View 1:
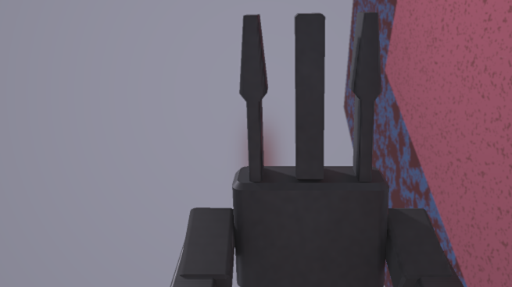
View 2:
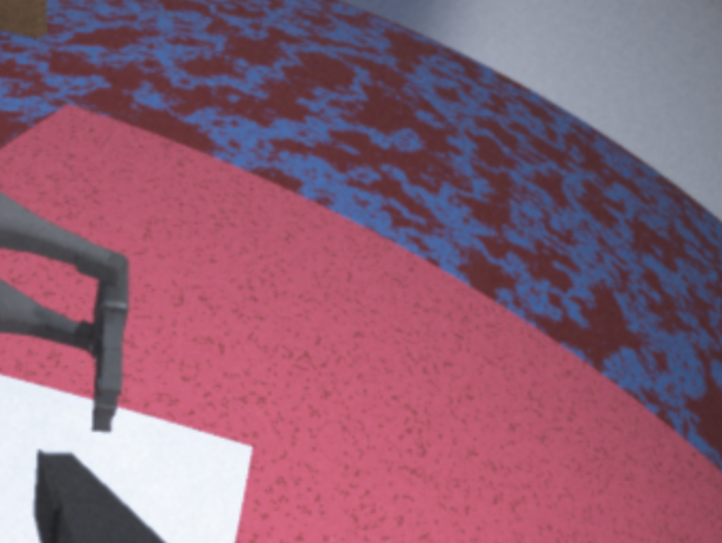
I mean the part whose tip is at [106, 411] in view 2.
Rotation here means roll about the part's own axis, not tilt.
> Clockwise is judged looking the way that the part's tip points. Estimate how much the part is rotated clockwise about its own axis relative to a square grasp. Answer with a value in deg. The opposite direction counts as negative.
-3.6

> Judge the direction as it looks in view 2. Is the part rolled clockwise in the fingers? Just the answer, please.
Yes

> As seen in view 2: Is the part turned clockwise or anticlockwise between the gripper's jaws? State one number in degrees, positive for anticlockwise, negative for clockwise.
-3.6

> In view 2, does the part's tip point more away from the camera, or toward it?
Toward

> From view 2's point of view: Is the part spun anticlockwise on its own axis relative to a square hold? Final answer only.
No
